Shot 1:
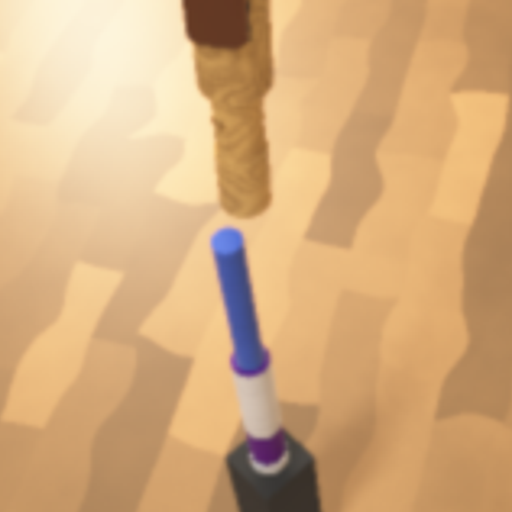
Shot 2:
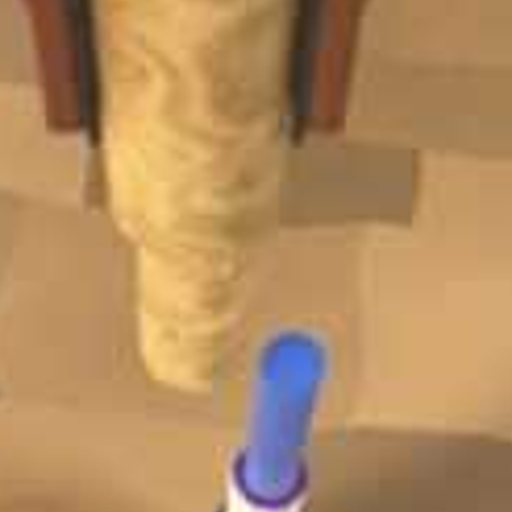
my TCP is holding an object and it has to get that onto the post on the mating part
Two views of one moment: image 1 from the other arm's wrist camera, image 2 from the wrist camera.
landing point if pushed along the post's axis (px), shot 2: (194, 346)
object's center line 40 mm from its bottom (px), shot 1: (233, 58)

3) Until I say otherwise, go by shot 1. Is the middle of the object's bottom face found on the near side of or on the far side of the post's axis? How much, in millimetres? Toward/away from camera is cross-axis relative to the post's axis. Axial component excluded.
far side, 9 mm

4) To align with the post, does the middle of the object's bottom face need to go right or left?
left

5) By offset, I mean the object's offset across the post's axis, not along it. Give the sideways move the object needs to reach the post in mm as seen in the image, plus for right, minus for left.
-5 mm
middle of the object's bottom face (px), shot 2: (194, 342)
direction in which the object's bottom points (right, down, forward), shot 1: [0.00, 0.68, 0.73]
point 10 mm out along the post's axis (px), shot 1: (221, 209)
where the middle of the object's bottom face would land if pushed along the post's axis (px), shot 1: (246, 203)
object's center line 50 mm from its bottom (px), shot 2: (195, 97)
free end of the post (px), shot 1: (227, 240)

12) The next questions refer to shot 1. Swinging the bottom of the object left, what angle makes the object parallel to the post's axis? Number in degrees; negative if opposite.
-2.9
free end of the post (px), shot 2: (292, 363)
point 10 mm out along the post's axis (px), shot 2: (299, 331)
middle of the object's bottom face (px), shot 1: (245, 199)
